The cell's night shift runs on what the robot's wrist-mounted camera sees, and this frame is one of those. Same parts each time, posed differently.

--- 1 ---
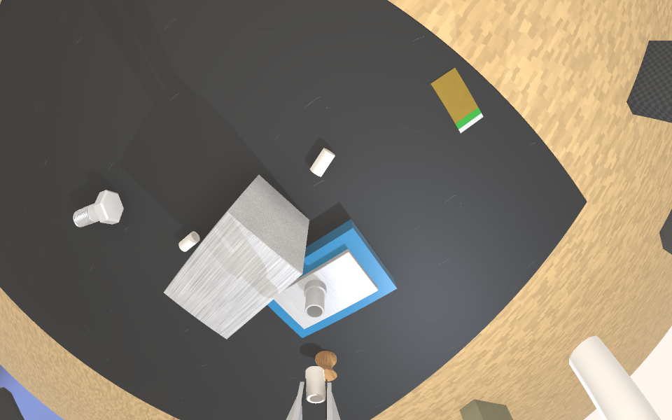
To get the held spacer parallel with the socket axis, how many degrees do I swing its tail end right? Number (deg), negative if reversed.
-3
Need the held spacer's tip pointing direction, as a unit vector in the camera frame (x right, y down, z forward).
[-0.09, -0.36, 0.93]
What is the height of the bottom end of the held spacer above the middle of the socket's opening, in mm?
68.0

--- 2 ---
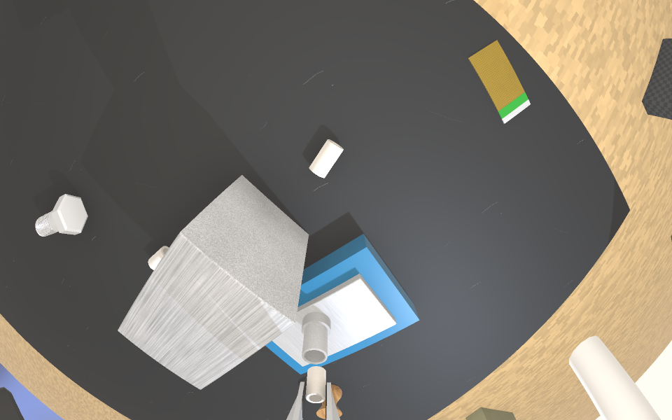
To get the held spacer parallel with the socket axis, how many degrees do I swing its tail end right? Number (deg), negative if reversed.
0
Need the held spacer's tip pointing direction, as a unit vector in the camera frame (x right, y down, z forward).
[-0.01, -0.32, 0.95]
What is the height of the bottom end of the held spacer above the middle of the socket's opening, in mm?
6.4

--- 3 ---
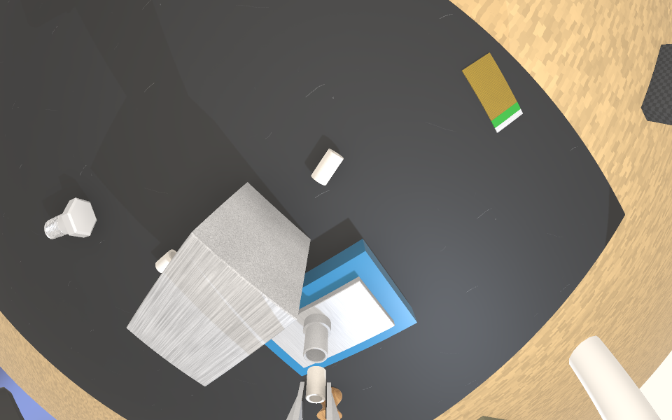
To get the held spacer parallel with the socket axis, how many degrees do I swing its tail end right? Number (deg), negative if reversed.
-1
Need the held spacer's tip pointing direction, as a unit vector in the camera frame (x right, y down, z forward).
[-0.02, -0.36, 0.93]
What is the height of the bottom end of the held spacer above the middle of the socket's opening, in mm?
11.8

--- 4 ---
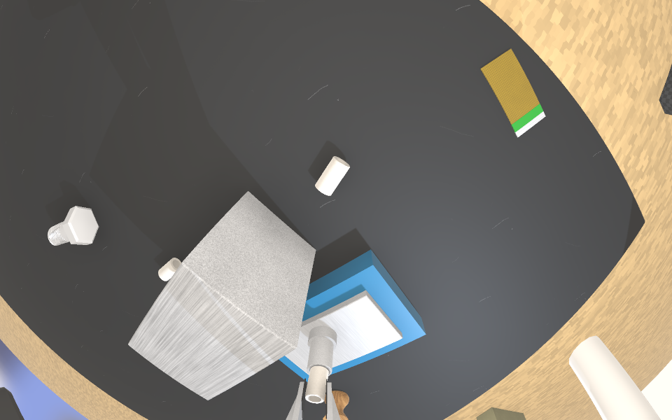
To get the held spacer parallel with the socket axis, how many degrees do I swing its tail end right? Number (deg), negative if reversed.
3
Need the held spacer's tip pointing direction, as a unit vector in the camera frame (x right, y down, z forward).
[0.10, -0.39, 0.91]
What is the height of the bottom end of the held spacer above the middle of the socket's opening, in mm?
2.6

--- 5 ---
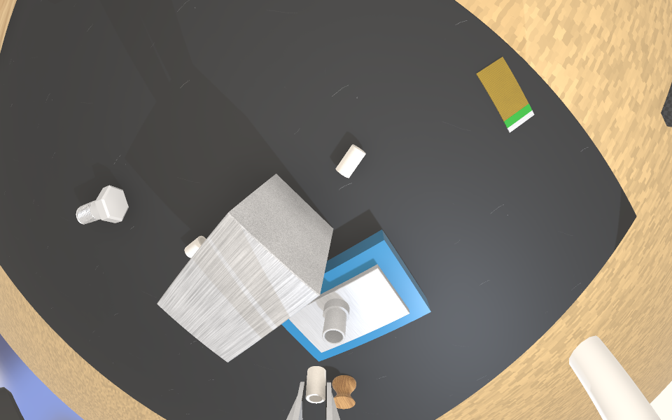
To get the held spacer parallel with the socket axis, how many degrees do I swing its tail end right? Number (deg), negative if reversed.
-5
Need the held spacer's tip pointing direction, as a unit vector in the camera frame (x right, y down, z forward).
[-0.02, -0.36, 0.93]
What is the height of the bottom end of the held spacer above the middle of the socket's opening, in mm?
29.4
